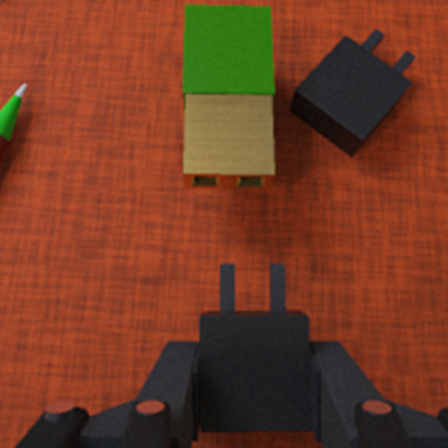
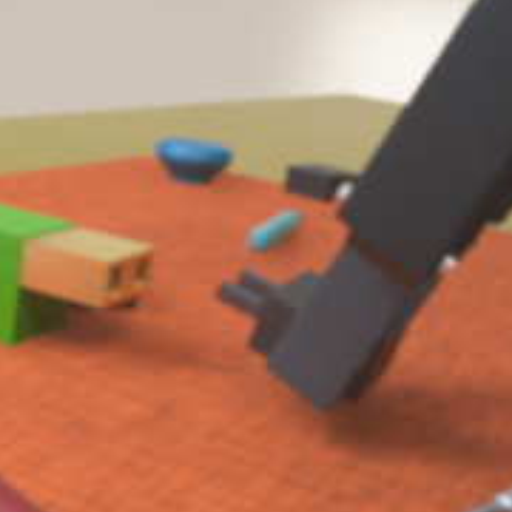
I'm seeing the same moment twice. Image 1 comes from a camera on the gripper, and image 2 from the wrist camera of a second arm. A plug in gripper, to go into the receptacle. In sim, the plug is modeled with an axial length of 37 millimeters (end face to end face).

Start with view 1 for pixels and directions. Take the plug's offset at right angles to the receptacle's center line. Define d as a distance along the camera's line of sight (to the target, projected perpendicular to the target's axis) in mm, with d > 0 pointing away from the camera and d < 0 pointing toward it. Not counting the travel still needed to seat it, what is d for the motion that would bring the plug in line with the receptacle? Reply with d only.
3
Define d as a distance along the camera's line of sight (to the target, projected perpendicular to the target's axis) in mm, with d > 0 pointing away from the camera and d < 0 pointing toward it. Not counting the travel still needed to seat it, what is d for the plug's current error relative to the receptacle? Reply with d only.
-3
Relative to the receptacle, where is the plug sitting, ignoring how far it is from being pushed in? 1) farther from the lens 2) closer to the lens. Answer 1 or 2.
2
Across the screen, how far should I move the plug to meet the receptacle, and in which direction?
6 mm to the left
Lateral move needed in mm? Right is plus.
-6 mm
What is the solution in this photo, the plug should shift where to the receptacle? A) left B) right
A
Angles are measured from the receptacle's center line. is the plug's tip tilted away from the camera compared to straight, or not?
no
